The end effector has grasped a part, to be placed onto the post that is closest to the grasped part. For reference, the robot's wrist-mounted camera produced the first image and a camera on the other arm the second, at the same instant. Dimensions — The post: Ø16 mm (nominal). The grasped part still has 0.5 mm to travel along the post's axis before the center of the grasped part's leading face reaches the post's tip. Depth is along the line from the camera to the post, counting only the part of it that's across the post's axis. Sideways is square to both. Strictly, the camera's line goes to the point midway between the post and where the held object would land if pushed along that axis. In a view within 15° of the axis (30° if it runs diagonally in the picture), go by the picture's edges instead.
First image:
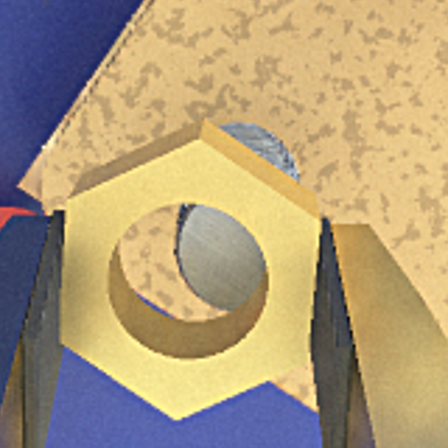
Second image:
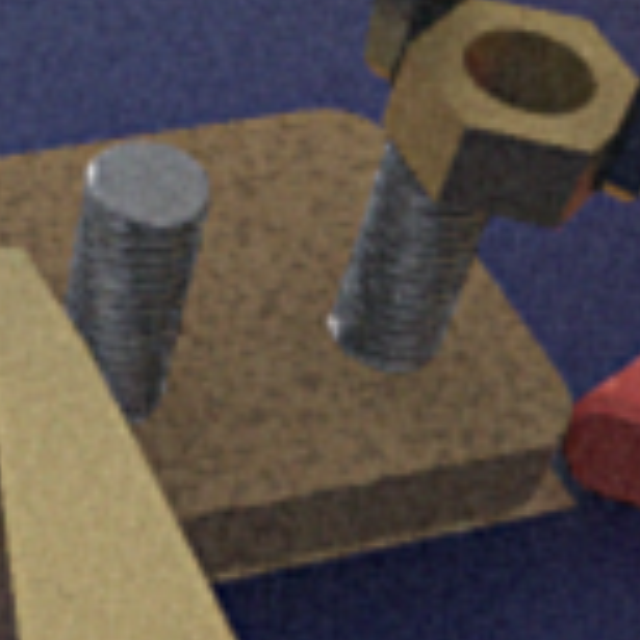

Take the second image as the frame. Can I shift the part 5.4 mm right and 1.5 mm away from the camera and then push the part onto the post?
No. That move goes the wrong way. Move the part 5.4 mm left and 1.5 mm away from the camera. Then guide it straight on.
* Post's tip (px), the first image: (244, 249)
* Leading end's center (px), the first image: (193, 249)
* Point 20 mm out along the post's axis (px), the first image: (248, 299)
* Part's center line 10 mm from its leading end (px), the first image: (189, 272)
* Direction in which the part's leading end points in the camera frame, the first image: [0.04, -0.18, 0.98]
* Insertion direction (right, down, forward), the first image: [0.02, -0.18, 0.98]
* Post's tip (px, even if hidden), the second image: (455, 132)
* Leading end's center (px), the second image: (496, 149)
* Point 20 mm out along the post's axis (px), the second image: (498, 11)
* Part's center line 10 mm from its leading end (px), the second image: (520, 92)
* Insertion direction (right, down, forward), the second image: [-0.05, 0.73, 0.68]
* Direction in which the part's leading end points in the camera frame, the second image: [-0.07, 0.72, 0.69]
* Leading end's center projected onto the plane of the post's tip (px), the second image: (495, 152)
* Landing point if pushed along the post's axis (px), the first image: (193, 248)
